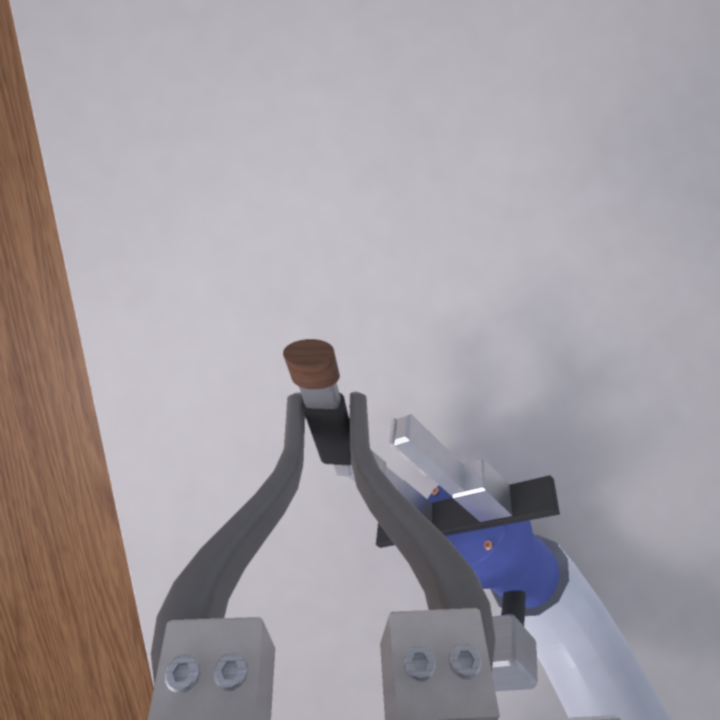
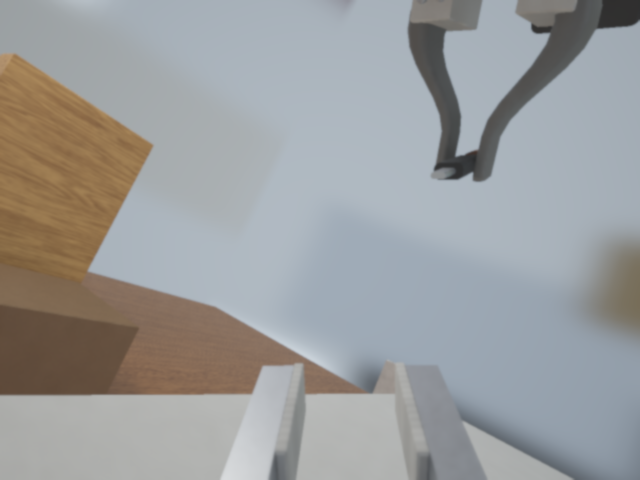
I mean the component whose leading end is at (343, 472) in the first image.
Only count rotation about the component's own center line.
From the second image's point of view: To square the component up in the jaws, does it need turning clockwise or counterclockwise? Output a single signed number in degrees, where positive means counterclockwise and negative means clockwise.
-10
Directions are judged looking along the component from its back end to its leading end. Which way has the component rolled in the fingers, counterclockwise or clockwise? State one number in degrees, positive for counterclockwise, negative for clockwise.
-10
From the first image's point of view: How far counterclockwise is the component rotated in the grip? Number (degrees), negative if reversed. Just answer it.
-10
